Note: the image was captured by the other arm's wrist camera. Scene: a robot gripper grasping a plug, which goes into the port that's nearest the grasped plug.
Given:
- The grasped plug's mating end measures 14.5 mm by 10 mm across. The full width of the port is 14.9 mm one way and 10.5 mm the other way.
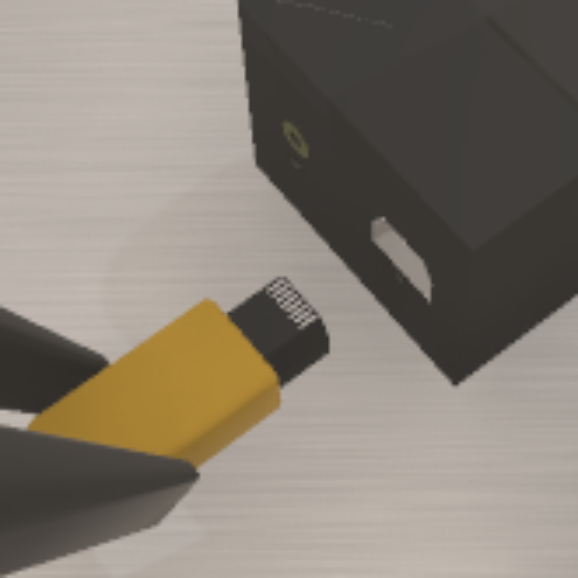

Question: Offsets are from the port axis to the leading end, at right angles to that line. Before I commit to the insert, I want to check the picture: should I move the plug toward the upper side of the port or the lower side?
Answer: Move it toward the lower side in the picture.
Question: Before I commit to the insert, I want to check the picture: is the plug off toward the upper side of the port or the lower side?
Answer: It's off toward the upper side in the picture.
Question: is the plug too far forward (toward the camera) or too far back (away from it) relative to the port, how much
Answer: too far back, 3.6 mm
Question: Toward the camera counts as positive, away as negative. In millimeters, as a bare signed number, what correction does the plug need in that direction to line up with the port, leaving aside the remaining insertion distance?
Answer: 3.6
